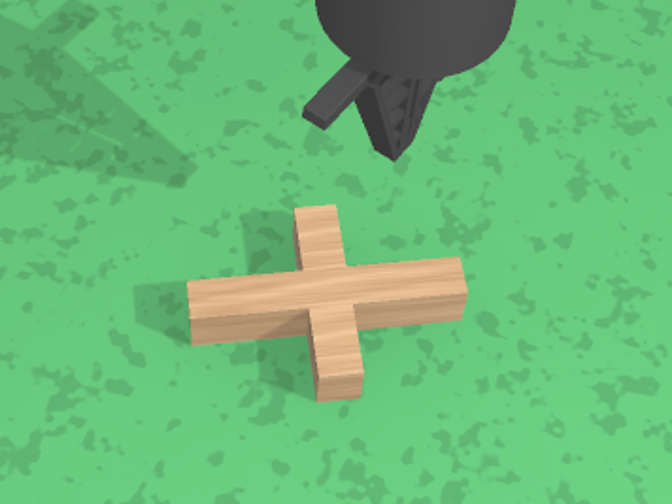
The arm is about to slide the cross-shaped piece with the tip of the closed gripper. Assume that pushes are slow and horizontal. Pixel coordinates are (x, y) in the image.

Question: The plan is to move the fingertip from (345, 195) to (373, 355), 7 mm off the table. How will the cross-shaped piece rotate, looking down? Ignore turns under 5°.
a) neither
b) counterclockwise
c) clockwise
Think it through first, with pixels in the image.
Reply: In the image, it goes mostly down.
The center of mass is at (326, 301).
The push's line passes right of the center of mass.
Pushing down, right of the center of mass, turns it clockwise.
Answer: c
